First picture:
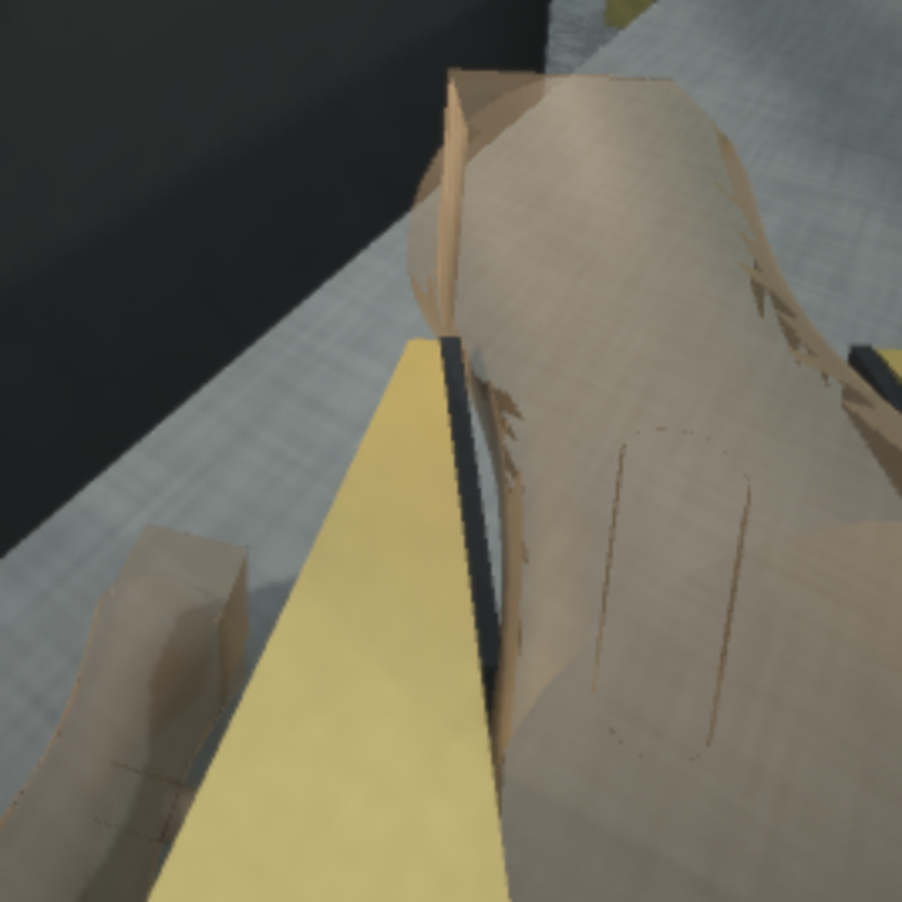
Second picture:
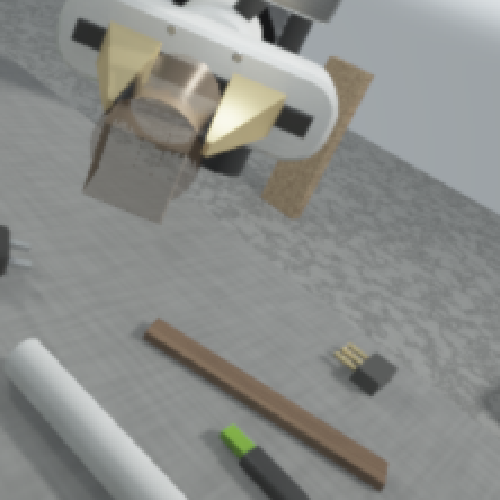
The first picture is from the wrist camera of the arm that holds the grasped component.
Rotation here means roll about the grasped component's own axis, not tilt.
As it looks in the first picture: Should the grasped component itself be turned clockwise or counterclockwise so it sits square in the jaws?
counterclockwise
